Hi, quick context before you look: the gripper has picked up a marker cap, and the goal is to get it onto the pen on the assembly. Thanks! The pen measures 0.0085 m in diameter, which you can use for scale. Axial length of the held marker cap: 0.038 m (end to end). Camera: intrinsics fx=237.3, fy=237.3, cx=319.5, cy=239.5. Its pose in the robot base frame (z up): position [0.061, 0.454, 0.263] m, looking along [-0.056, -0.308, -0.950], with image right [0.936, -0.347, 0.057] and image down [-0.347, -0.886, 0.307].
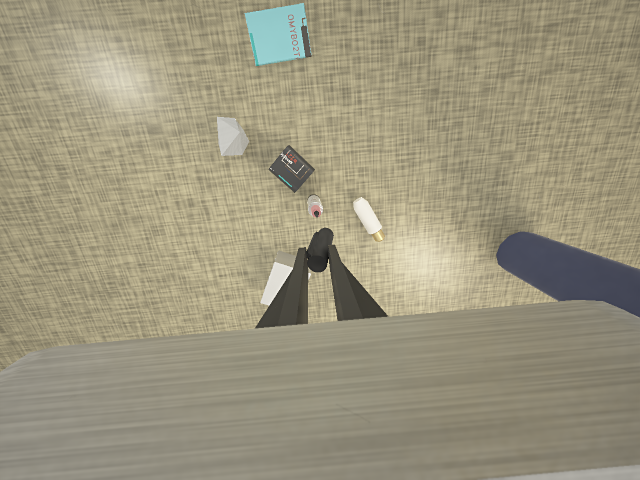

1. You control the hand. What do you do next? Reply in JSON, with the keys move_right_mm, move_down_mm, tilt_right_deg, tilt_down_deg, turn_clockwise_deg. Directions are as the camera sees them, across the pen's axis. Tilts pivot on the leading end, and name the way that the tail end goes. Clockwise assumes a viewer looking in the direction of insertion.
{"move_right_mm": -4.8, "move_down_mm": -7.6, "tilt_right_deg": 12, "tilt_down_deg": -8, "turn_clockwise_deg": 0}
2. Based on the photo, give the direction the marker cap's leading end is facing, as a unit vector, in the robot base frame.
[0.24, 0.07, -0.97]
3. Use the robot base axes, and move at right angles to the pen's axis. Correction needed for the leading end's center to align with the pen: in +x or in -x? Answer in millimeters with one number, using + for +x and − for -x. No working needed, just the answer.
-1.9
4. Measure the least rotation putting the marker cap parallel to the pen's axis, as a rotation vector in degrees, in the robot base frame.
[-4, 14, 0]
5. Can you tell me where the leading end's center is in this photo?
[325, 234]
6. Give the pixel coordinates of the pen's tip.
[317, 215]
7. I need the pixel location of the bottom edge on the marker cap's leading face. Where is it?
[325, 242]
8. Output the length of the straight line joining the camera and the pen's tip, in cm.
18.7 cm
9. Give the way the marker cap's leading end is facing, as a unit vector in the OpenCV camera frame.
[0.15, -0.44, 0.89]
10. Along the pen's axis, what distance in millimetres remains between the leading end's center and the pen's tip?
Can't tell exactly when looking along the axis: probably 12 to 32 mm. A look from the side would settle it.
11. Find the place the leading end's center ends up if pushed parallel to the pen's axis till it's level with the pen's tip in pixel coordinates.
[323, 225]
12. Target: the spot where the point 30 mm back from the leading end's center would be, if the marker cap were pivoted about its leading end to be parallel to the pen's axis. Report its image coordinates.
[330, 250]
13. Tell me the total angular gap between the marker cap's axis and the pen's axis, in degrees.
14°
